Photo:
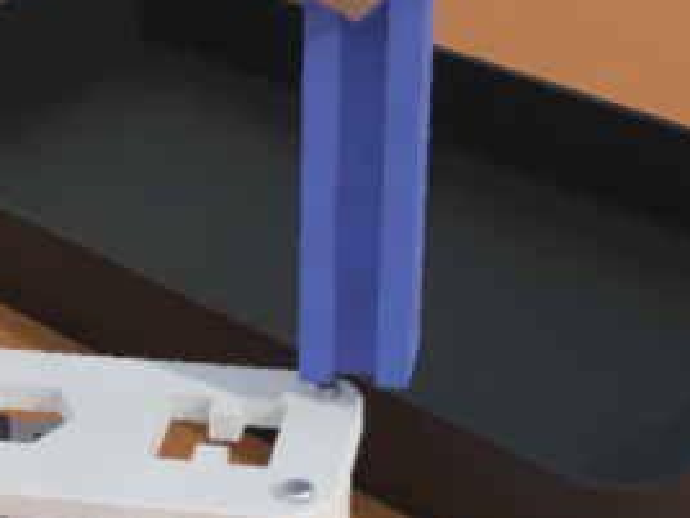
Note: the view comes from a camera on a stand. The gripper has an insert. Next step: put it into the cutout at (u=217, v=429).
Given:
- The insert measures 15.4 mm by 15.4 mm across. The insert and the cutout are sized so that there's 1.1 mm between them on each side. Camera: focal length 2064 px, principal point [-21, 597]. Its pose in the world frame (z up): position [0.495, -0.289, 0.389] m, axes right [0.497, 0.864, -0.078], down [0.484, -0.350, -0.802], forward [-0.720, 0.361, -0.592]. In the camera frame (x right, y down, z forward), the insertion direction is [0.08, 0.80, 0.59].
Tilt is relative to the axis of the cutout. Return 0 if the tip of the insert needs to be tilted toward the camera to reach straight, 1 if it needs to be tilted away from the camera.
1
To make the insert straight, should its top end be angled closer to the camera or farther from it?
It should be angled closer to the camera.
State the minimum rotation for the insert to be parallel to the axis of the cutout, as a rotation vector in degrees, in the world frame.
[5, 6, 0]
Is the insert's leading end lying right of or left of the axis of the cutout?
Right
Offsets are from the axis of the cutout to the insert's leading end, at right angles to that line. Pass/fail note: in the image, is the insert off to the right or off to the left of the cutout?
Off to the right
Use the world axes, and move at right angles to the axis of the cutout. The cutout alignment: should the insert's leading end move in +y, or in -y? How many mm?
-y, 22.3 mm
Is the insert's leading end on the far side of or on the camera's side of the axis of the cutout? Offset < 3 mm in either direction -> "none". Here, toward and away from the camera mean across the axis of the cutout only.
Far side
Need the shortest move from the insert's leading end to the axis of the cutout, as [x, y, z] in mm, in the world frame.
[-3.8, -22.3, 0.0]
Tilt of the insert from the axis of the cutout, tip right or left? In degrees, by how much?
Left, 0.1°
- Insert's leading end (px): [359, 366]
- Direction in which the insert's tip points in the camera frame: [0.06, 0.88, 0.48]
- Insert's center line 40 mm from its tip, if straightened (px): [368, 106]
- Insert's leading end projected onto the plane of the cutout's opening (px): [358, 391]
